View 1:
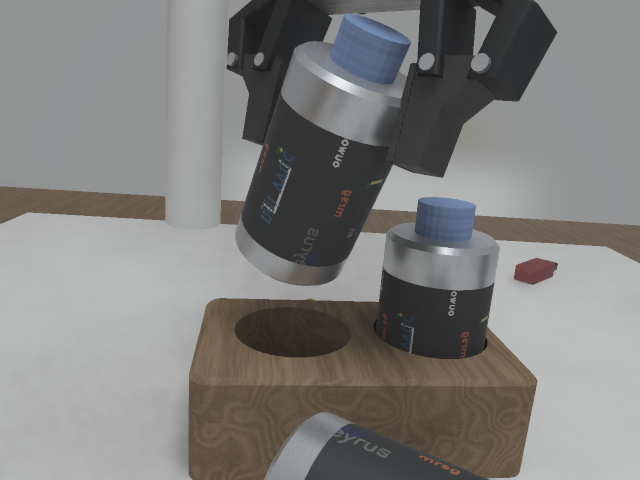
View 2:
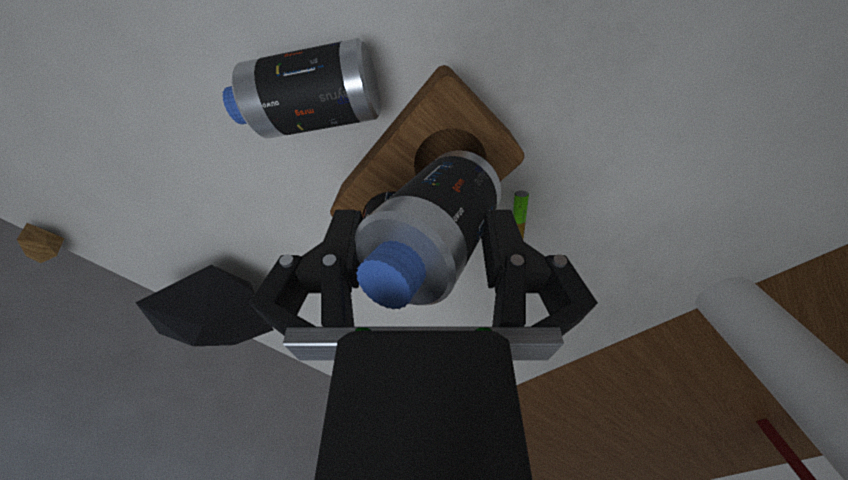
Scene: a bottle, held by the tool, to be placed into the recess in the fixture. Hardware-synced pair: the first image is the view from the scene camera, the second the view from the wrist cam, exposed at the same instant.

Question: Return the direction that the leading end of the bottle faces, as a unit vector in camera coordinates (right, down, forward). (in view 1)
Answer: [-0.34, 0.78, 0.53]
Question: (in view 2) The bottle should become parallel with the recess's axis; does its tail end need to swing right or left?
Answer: right
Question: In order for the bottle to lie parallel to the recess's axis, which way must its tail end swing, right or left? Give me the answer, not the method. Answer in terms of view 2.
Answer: right
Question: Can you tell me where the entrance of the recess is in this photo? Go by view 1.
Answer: [293, 329]
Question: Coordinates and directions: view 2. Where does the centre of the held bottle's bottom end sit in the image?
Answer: [462, 188]
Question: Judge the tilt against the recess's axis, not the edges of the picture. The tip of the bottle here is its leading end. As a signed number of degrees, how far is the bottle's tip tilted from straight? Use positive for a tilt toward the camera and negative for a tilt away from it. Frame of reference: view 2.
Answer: -8.6°
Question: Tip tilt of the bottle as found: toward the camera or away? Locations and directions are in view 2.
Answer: As found, the tip is tilted 8.6° away from the camera.
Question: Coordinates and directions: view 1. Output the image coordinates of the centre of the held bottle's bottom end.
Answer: [288, 251]
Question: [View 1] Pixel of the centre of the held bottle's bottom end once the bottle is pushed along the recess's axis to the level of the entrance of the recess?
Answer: [284, 325]
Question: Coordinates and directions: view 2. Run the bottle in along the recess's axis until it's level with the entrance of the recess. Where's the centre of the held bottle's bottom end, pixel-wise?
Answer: [457, 164]
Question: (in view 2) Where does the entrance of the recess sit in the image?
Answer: [450, 165]
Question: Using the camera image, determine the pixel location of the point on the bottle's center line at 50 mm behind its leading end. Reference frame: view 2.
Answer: [423, 235]
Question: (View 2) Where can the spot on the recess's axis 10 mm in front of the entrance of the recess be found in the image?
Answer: [451, 172]
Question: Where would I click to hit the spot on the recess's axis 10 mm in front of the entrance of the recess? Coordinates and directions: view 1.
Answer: [294, 305]
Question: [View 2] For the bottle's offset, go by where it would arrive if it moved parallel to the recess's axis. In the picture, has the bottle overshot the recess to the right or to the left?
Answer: It has overshot to the right.
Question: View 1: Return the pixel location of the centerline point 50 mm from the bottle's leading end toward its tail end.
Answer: [336, 130]
